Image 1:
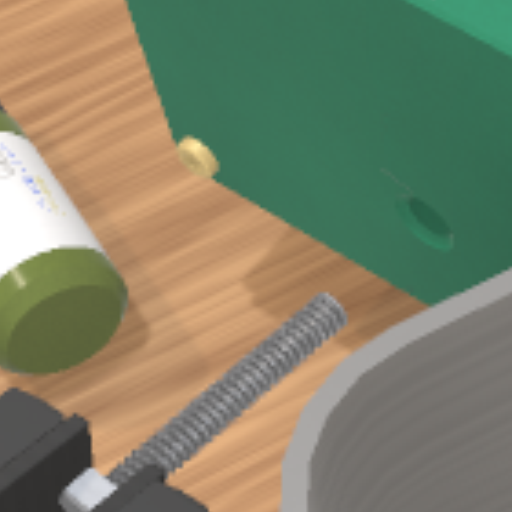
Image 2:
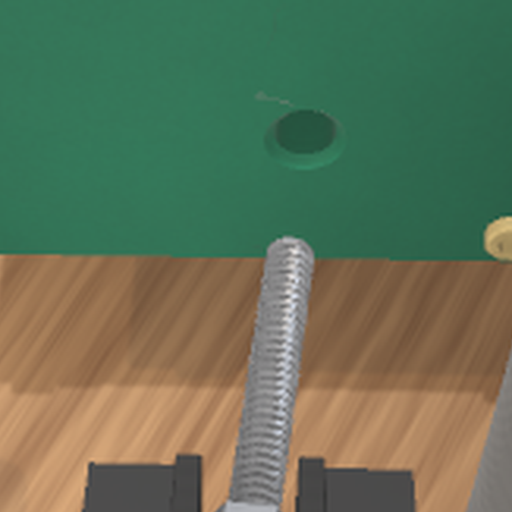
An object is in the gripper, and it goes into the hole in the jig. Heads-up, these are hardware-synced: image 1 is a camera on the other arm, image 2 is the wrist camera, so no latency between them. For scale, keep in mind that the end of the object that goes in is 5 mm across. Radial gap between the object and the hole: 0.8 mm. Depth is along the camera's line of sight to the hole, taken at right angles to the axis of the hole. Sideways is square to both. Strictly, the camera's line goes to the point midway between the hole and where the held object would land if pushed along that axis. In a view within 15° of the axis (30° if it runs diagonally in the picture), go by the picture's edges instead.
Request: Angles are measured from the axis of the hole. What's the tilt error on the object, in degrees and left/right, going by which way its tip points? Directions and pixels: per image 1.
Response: 7° right
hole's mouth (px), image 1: (424, 222)
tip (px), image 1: (333, 307)
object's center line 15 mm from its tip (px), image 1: (239, 388)
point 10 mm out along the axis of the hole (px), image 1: (372, 281)
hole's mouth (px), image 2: (305, 140)
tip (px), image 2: (290, 253)
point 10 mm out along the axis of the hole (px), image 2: (304, 212)
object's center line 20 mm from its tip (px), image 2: (268, 407)
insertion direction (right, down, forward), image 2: [0.05, -0.88, 0.47]
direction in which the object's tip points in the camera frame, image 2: [0.15, -0.83, 0.53]
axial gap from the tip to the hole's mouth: 15.4 mm
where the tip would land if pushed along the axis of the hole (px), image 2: (292, 139)
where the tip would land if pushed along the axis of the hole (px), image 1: (415, 216)
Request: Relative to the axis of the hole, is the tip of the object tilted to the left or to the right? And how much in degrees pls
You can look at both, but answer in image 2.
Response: 5° right
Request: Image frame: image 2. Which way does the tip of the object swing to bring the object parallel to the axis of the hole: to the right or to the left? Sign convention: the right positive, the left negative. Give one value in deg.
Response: -5
